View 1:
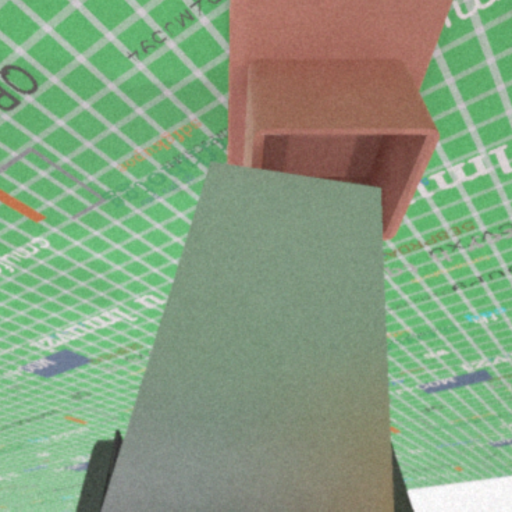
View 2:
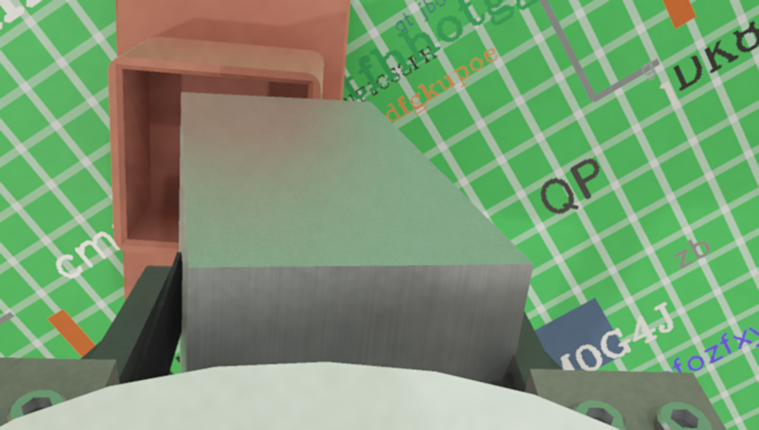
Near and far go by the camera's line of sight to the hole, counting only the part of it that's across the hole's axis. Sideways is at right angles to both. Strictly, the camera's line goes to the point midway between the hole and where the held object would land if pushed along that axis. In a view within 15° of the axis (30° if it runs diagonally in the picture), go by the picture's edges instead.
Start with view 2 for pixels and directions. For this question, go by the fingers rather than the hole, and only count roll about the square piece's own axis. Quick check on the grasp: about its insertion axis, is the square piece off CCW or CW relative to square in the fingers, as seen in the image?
CW
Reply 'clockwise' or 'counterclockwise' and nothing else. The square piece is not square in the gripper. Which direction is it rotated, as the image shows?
clockwise
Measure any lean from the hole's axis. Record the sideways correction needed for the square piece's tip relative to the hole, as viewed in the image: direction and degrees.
Right, 11°
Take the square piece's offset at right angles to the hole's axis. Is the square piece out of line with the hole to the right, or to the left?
right
